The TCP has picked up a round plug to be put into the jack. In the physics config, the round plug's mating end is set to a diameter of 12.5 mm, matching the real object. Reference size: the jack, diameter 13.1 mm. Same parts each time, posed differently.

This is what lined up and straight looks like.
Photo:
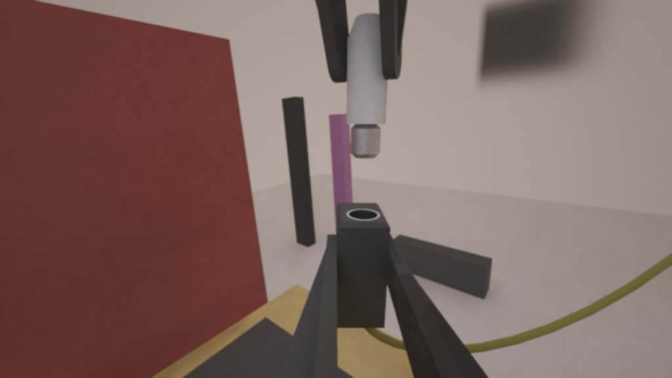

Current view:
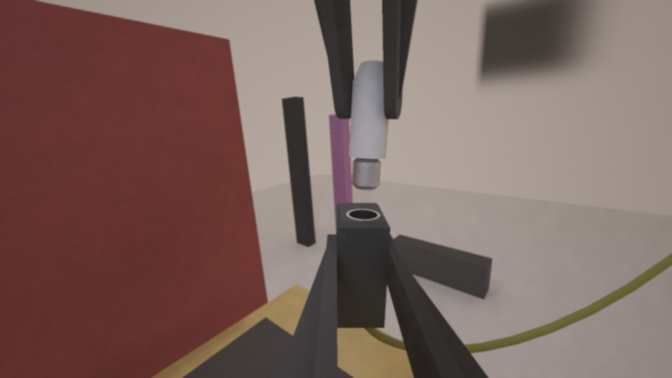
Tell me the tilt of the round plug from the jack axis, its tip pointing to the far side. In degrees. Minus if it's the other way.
-4.5
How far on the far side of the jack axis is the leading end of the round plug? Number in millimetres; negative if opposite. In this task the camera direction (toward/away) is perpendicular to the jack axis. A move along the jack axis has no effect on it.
2.3

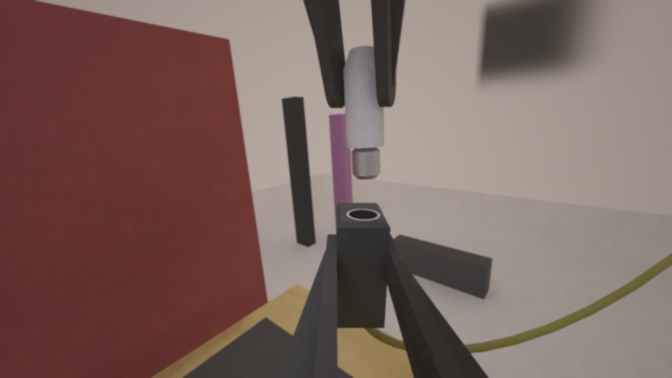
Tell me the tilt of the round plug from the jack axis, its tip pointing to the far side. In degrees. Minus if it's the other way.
-0.8
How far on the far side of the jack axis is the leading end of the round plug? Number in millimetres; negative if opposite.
3.0

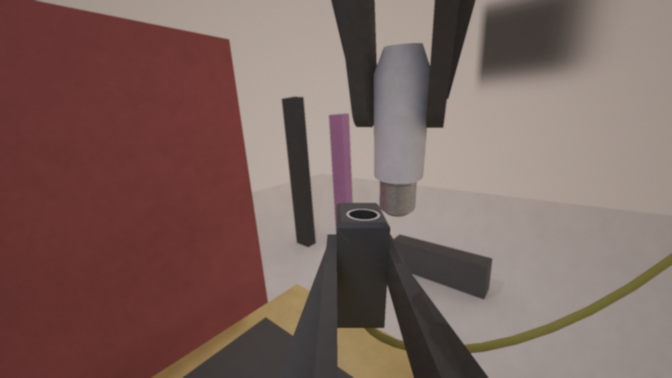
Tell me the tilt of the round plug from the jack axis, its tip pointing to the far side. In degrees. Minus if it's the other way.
10.0
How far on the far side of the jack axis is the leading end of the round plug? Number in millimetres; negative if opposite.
-21.0

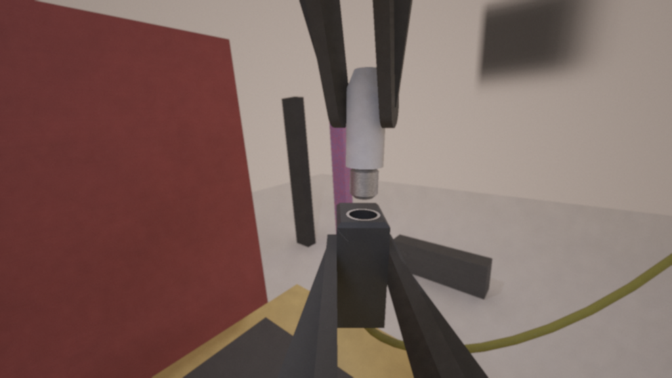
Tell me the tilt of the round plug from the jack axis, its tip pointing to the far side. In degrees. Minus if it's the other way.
0.0
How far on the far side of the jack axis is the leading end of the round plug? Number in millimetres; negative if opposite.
-0.2

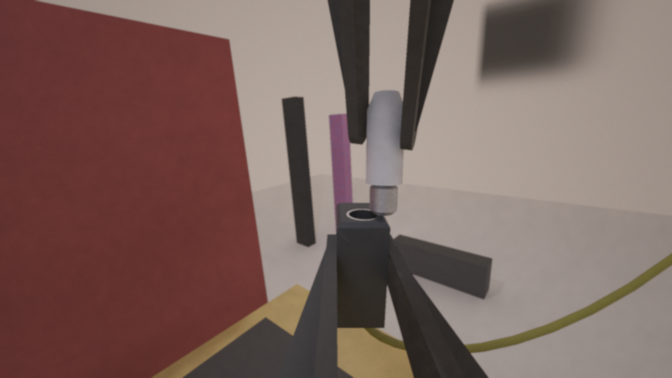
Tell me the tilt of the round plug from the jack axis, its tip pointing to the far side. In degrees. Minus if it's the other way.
-5.4

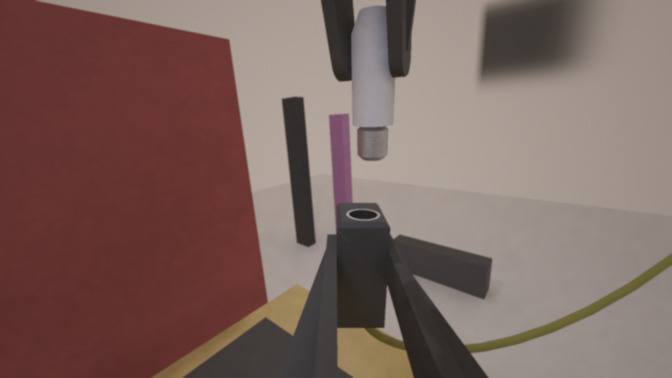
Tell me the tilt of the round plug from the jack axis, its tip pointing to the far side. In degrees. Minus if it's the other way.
6.0
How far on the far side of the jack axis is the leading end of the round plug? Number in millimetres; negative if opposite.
-2.9

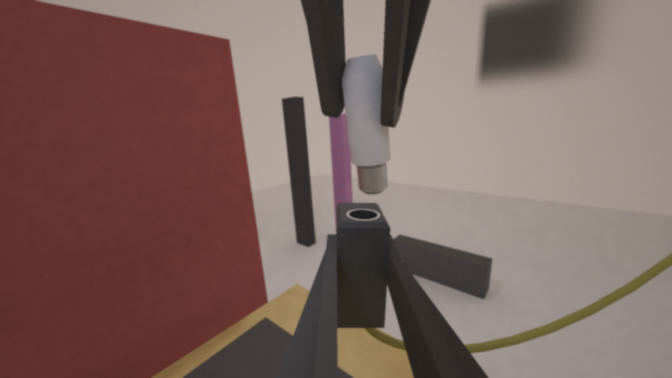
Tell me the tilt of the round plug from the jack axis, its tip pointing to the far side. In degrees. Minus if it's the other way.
8.5
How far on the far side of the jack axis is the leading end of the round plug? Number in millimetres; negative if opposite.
-1.7
